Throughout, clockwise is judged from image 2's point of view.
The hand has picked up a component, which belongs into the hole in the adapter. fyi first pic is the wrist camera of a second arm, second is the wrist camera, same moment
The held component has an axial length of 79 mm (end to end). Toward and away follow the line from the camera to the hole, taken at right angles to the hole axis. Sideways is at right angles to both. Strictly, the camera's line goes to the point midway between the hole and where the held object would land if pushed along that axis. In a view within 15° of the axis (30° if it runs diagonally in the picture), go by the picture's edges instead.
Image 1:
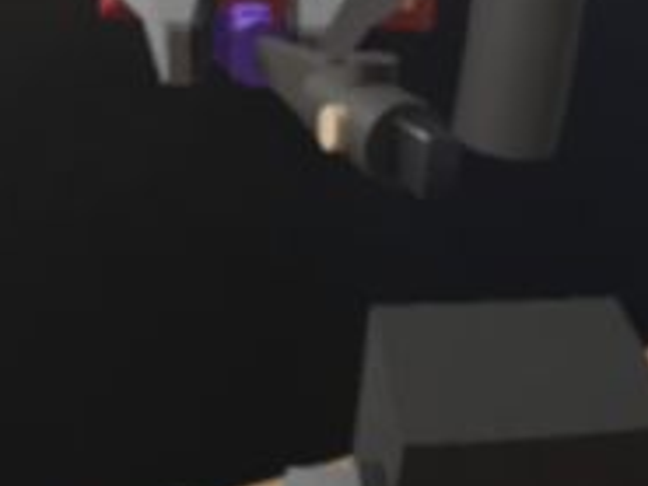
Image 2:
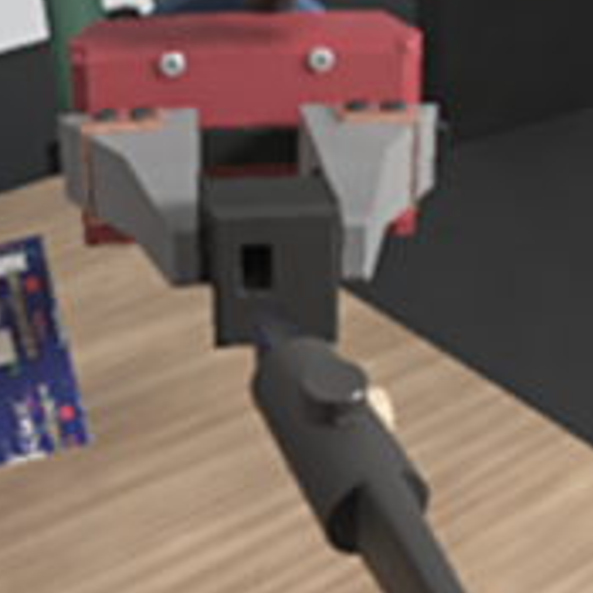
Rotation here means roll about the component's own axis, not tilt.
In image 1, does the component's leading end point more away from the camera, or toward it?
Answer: Toward
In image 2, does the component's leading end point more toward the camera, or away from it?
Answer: Away
